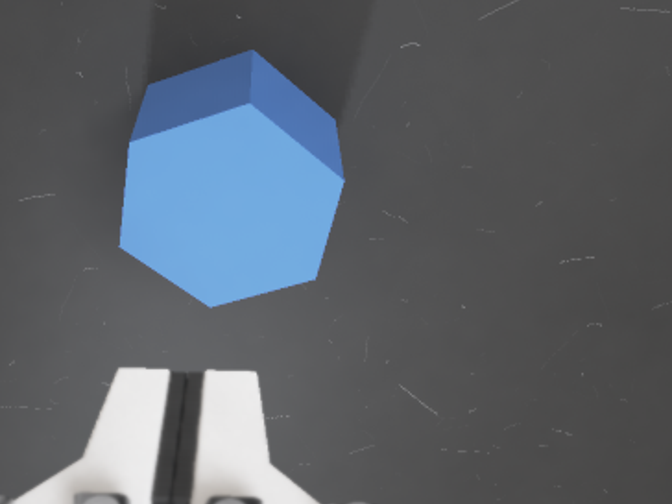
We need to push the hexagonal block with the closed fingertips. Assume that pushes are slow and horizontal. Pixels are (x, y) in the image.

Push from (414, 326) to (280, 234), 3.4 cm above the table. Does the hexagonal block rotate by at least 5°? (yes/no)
no

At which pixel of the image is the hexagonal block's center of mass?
(231, 181)

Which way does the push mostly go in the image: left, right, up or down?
left
